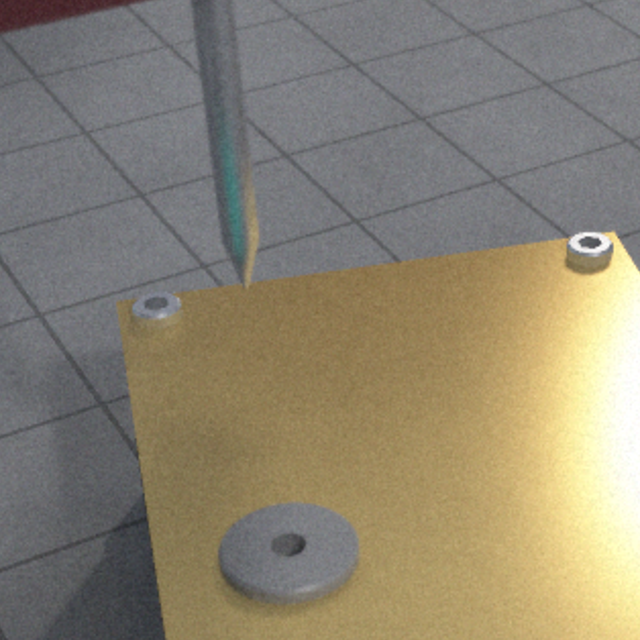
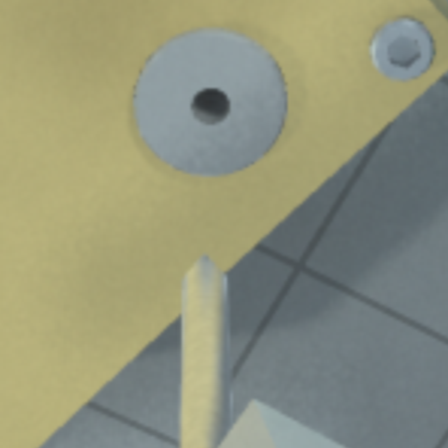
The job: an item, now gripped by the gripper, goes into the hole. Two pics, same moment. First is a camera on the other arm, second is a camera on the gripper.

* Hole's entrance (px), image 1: (288, 544)
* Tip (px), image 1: (246, 287)
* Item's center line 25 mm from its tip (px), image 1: (218, 51)
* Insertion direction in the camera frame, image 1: [0.01, 0.74, 0.67]
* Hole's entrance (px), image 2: (210, 106)
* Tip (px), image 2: (204, 257)
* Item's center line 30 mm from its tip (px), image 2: (207, 432)
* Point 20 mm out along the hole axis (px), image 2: (214, 176)
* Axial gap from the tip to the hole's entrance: 33.2 mm
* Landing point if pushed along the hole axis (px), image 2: (200, 126)
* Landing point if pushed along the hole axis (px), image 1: (278, 533)

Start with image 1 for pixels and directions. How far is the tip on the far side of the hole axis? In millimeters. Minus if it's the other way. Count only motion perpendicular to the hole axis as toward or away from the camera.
+2.3

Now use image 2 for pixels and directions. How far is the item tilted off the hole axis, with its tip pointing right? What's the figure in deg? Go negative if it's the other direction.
+1

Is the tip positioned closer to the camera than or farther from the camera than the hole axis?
Farther

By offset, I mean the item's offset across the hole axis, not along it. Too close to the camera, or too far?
Too far.
